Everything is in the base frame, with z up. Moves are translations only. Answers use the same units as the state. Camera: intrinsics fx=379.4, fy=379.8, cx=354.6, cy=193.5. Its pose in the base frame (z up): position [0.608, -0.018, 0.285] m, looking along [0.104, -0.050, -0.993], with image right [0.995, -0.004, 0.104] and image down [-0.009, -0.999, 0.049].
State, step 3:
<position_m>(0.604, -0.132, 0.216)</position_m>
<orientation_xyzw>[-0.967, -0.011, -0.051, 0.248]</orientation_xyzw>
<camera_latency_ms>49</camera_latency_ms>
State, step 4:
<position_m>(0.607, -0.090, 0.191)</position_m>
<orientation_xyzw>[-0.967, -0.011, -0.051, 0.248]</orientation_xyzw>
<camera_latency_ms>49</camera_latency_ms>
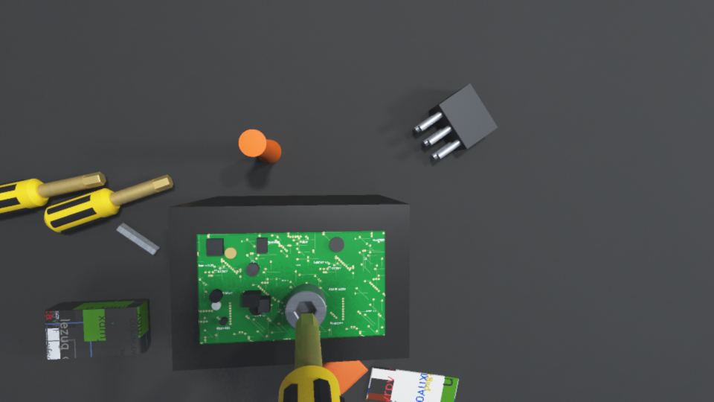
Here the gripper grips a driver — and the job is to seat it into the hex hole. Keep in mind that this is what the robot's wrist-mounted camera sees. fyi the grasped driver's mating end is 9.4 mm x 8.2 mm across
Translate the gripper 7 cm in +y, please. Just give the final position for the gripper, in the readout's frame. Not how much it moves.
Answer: (0.607, -0.020, 0.191)
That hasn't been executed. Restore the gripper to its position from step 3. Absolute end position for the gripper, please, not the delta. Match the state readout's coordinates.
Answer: (0.604, -0.132, 0.216)
